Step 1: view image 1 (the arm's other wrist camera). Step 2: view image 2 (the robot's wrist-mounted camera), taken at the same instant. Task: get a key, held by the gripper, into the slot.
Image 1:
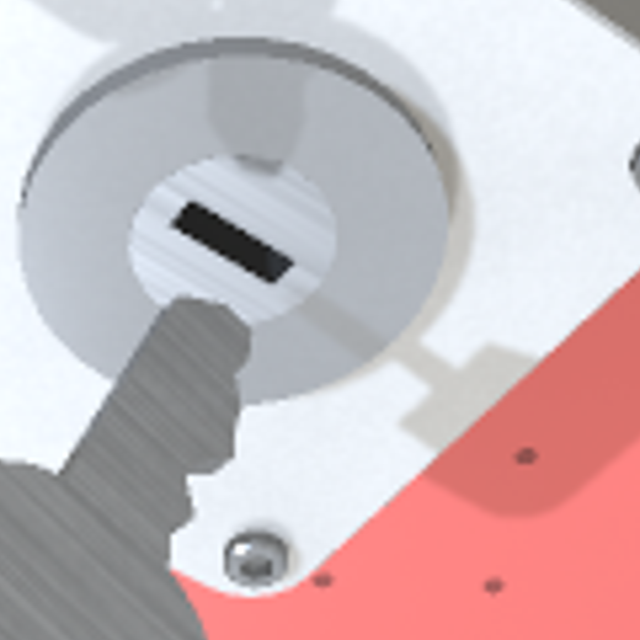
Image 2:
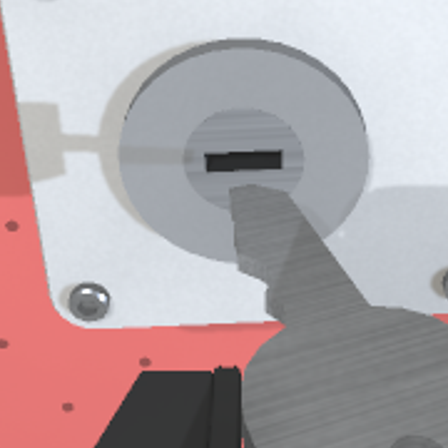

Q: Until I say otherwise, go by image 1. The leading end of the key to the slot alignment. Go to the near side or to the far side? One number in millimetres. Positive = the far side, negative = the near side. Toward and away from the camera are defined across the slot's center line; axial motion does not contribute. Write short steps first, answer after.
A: Image 1: leading end at (229, 324), slot at (232, 243)
Image 2: leading end at (240, 194), slot at (243, 161)
Let g be the gap along the axis, d the offset away from image 1's camera, and s the offset to the right in image 1
s ≈ -0.9 mm
In image 1 it looks 5.3 mm out along the axis: 0.58 g + 0.81 d + 0.01 s = 5.3
In image 2 it looks 3.5 mm out along the axis: 0.58 g - 0.52 d + 0.63 s = 3.5
Solving: g = 7.8 mm, d = 0.9 mm
Answer: -0.9

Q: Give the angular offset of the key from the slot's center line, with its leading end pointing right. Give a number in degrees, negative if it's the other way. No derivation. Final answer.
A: 20

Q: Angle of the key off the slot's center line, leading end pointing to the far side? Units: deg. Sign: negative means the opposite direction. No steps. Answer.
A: 9
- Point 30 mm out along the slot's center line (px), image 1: (275, 556)
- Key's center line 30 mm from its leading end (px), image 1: (70, 611)
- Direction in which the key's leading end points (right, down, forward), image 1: [0.36, -0.42, 0.83]
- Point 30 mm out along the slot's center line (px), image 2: (231, 376)
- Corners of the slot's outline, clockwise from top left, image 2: (204, 153), (281, 149), (283, 168), (206, 172)
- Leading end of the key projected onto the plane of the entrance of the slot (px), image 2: (243, 151)
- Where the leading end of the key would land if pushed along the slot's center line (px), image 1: (220, 255)

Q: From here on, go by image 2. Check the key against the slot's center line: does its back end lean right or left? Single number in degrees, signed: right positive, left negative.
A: 19
